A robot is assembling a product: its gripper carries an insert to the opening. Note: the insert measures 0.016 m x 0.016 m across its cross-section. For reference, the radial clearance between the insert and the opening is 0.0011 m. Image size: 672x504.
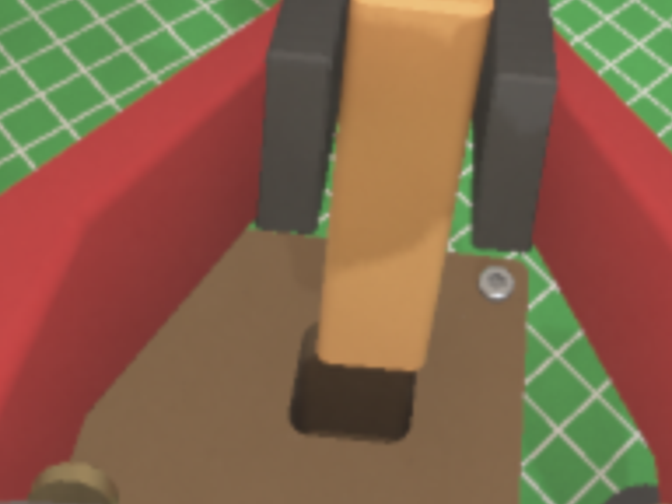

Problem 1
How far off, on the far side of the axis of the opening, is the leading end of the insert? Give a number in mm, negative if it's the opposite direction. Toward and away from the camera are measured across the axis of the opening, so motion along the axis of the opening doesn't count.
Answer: 5

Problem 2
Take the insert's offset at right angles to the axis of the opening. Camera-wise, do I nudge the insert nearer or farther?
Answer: nearer

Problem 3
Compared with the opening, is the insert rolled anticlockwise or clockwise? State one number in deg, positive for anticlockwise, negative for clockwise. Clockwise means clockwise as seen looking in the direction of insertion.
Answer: 2

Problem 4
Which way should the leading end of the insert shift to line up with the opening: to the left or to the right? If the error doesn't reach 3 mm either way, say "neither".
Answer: neither

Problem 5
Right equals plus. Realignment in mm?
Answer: -2 mm

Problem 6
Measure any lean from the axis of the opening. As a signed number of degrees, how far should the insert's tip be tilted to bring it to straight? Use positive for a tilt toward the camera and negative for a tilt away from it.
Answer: -2°

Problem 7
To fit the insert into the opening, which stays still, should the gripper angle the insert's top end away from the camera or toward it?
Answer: Angle the top end 2 degrees toward the camera.
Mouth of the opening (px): [355, 380]
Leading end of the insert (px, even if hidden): [375, 321]
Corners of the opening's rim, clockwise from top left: [305, 318], [421, 331], [408, 446], [284, 432]
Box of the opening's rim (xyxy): [284, 318, 421, 446]
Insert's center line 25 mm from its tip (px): [389, 221]
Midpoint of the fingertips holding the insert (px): [417, 13]
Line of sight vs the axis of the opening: 27 degrees
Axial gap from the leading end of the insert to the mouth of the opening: 9 mm
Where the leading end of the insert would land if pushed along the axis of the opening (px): [371, 351]
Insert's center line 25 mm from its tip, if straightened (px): [385, 226]
